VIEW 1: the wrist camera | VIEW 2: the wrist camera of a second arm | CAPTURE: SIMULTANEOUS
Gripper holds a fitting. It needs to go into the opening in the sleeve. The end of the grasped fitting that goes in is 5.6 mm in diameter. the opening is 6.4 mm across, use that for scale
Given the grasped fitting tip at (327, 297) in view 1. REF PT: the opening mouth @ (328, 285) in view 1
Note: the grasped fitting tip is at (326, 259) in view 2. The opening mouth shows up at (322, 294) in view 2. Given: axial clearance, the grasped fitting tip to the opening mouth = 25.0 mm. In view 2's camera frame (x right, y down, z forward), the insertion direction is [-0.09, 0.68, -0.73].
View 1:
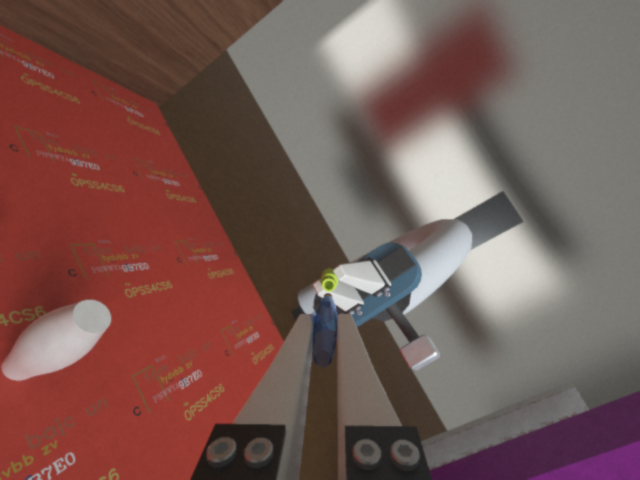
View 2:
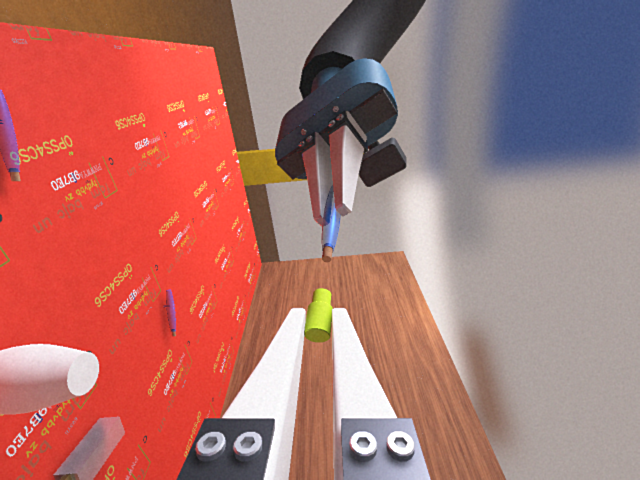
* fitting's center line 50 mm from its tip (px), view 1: (325, 332)
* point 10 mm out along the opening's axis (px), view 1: (328, 289)
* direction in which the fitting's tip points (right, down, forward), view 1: [0.02, -0.14, 0.99]
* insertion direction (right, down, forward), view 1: [0.02, -0.14, 0.99]
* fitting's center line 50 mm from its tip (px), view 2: (333, 206)
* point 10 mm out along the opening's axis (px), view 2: (324, 279)
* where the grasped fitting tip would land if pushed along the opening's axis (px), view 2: (322, 294)
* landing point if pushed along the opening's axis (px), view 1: (328, 285)
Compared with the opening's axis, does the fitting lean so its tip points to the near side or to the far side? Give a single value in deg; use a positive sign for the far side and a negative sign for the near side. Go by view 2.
0
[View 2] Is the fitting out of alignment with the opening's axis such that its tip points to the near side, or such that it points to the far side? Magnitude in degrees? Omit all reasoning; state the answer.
0 degrees
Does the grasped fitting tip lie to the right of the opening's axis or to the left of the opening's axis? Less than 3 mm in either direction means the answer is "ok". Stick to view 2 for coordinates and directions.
ok
